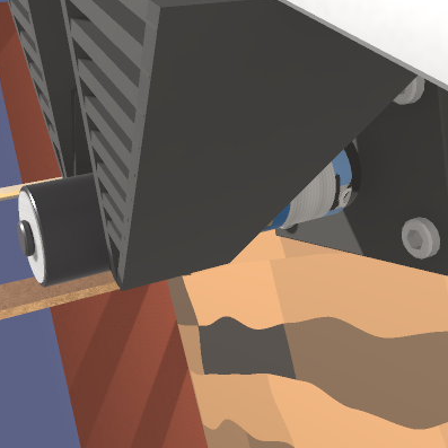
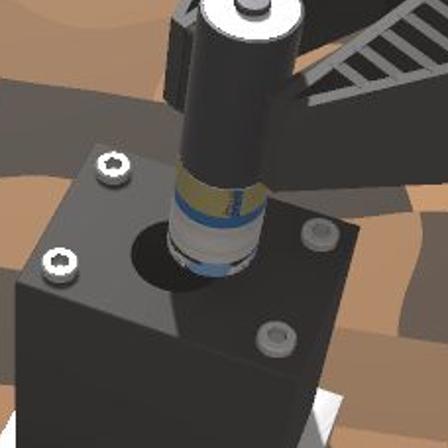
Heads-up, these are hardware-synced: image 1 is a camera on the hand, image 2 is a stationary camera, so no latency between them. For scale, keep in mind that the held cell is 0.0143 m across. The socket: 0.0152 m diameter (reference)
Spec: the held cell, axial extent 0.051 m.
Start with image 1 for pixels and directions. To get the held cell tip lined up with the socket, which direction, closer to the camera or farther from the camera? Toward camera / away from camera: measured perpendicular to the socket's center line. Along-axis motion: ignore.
Farther
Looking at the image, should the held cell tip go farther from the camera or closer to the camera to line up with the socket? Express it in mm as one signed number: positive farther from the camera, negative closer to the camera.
5.3
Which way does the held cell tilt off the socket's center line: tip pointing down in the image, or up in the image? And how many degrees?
0°
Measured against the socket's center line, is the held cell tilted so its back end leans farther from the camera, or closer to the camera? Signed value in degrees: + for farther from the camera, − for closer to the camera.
-1
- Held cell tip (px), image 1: (324,172)
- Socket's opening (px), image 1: (332,166)
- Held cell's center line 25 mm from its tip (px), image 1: (192,201)
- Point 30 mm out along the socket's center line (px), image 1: (180,198)
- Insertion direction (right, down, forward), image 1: [0.91, -0.18, 0.36]
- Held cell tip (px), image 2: (211,242)
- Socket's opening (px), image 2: (177,255)
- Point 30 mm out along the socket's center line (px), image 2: (193,126)
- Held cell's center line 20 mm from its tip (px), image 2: (226,157)
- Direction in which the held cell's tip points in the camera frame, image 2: [-0.01, 0.63, 0.78]
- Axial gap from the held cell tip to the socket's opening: 5.6 mm
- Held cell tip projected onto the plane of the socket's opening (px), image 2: (208,265)
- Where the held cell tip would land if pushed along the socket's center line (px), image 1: (351,166)
